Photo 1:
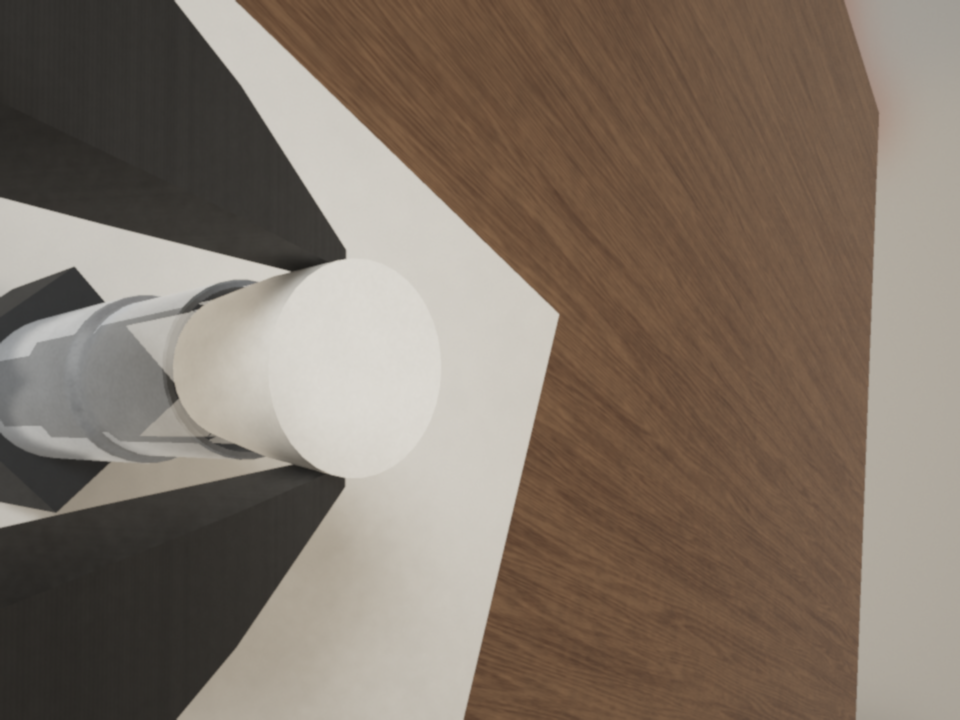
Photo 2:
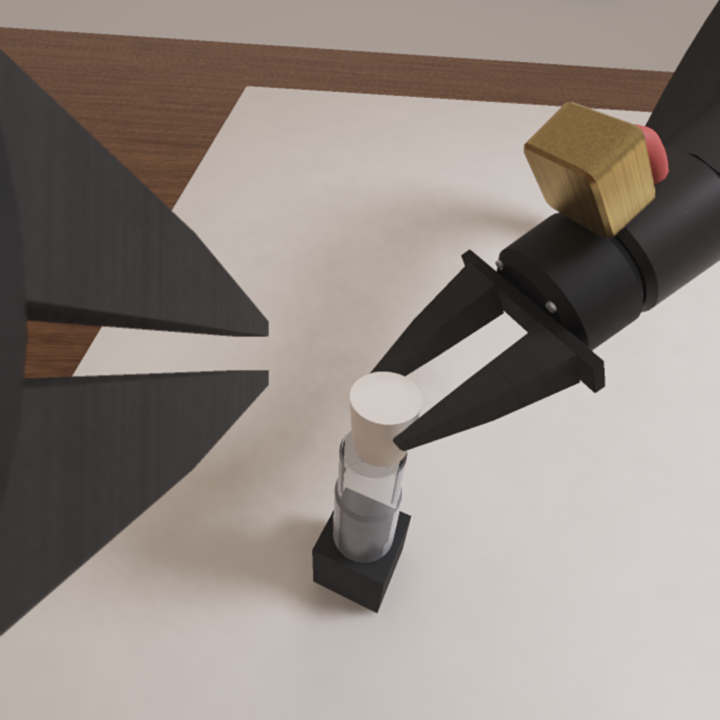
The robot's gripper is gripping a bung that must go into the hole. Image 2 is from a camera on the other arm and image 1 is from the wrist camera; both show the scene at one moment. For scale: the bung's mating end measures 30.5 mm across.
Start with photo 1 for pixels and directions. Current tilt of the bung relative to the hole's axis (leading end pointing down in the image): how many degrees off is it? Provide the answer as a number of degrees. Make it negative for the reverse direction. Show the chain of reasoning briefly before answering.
Leading end at (245, 366)
30 mm back along its center line: (351, 368)
If it were straight, that would be at (355, 355)
The difference has a component of 12.1 px down in the image
At about 6.61 px/mm, that's 12.1 / 6.61 = 1.8 mm
Its rear end leans asin(1.8 / 30) = 3° that way, so its leading end points up in the image
Answer: -3
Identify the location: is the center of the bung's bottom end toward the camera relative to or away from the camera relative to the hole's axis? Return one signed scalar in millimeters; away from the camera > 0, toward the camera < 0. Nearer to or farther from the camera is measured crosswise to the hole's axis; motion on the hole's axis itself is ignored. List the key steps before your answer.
Photo 1: leading end at (245, 366), hole at (251, 368)
Photo 2: leading end at (380, 444), hole at (373, 450)
Let g be the gap along the axis, d the offset away from photo 1's camera, and s the offset downward in photo 1
s ≈ -0.5 mm
In photo 1 it looks -1.1 mm out along the axis: 0.54 g + 0.84 d = -1.1
In photo 2 it looks 3.3 mm out along the axis: 0.57 g - 0.5 d + 0.65 s = 3.3
Solving: g = 3.3 mm, d = -3.5 mm
Answer: -3.5
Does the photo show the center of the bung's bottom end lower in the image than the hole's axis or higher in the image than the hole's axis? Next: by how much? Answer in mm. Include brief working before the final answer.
Leading end at (245, 366), hole at (251, 368)
Gap along the axis ≈ 3.4 mm
Pushed straight in, it lands at (234, 367)
Its miss has a component of 2.8 px up in the image
Scale that way ≈ 5.44 px/mm
Offset = 2.8 / 5.44 = 0.5 mm
Answer: Higher, 0.5 mm
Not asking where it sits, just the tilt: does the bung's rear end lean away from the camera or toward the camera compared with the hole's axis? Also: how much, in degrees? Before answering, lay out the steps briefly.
Leading end at (245, 366)
30 mm back along its center line: (351, 368)
If it were straight, that would be at (355, 355)
The difference has a component of 5.1 px toward the camera
At about 5.12 px/mm, that's 5.1 / 5.12 = 1.0 mm
Its rear end leans asin(1.0 / 30) = 2° that way, so its leading end points away from the camera
Answer: Toward, 2 deg
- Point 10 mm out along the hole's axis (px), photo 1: (283, 365)
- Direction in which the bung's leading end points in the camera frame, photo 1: [-0.75, 0.00, 0.66]
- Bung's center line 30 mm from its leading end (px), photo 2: (385, 401)
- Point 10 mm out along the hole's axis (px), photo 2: (374, 438)
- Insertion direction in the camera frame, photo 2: [-0.05, 0.72, 0.69]
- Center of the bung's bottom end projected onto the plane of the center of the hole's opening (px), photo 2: (380, 448)
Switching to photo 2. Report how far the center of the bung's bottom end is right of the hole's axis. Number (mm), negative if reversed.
+3.1
